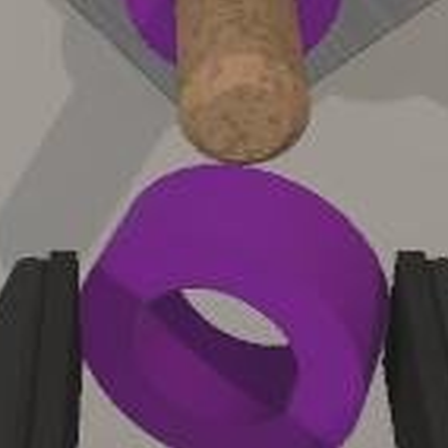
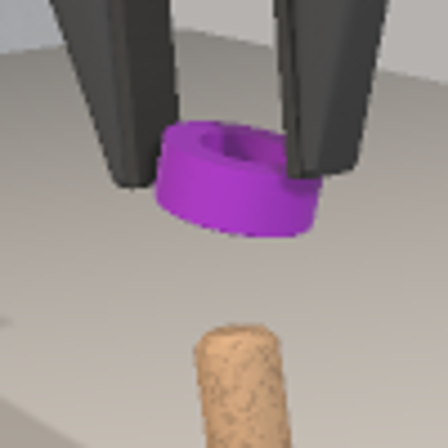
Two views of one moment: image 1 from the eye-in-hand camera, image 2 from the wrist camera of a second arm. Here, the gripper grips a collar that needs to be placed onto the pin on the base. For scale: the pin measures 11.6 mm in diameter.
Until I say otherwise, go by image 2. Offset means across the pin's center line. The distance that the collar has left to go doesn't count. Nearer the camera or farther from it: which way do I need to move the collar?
Nearer the camera.

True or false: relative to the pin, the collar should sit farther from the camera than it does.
False

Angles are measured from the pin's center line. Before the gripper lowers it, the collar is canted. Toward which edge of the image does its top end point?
Right

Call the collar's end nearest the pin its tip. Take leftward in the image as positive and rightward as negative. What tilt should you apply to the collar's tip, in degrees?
-17.4°

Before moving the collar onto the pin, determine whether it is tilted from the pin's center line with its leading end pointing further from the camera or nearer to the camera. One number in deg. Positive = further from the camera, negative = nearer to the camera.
11.0

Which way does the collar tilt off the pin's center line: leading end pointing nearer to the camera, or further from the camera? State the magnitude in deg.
11.0° further

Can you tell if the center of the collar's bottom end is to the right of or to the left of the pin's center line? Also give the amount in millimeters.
2 mm right

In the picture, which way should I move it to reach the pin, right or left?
left
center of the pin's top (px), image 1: (245, 123)
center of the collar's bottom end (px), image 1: (251, 280)
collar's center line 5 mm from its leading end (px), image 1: (231, 323)
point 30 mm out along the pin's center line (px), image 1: (267, 387)
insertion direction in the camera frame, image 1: [0.00, -0.50, 0.86]
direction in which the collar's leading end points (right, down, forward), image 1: [0.35, -0.47, 0.81]
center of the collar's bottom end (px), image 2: (233, 210)
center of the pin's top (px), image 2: (234, 329)
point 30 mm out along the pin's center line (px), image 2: (205, 107)
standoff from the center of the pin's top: 16 mm
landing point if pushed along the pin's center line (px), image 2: (248, 324)
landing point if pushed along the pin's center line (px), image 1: (241, 156)
